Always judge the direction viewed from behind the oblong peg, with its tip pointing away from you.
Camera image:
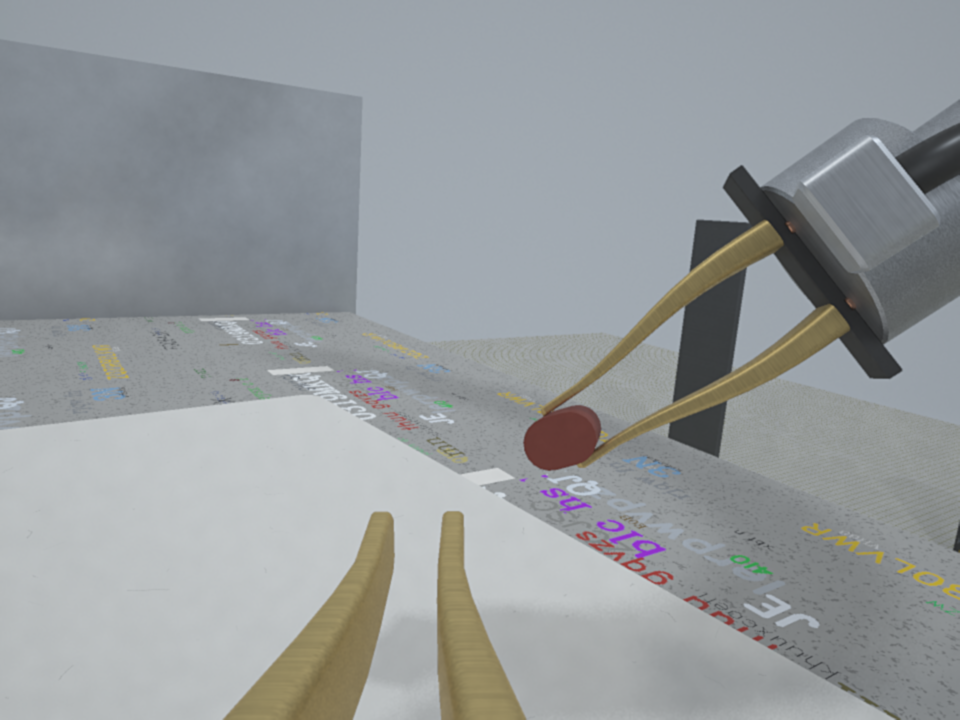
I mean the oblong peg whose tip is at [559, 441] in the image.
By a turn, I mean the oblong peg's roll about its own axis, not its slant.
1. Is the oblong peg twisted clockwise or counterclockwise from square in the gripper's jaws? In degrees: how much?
18 deg counterclockwise
